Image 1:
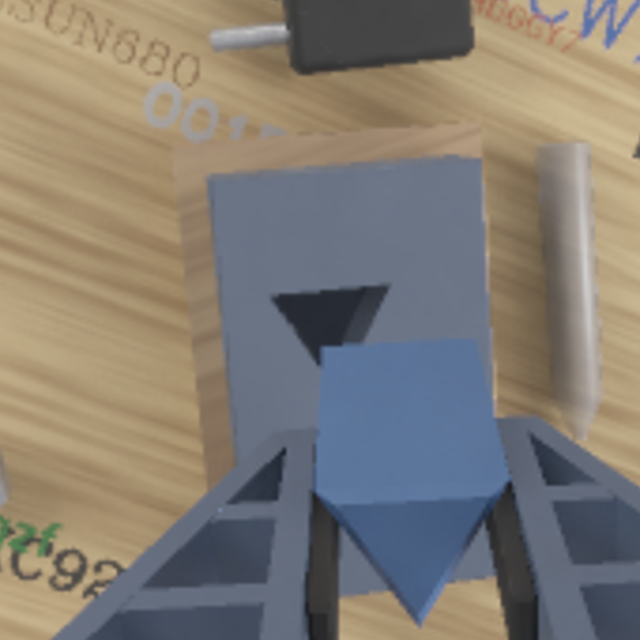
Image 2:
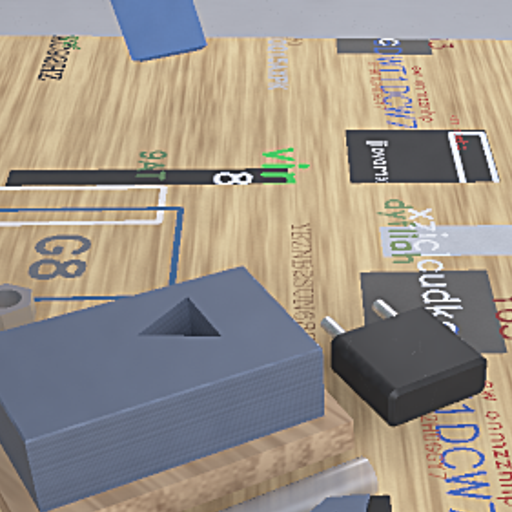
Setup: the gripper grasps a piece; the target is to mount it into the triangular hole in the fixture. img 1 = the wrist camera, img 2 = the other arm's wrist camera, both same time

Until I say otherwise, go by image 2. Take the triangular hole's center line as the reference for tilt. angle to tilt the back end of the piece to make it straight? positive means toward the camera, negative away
+5°

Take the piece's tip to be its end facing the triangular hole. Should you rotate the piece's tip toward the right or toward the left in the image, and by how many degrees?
Toward the left, 13°

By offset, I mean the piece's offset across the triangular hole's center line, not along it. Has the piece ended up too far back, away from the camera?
Yes

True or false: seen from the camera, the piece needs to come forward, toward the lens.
True

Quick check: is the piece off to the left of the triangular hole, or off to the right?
It's off to the right.
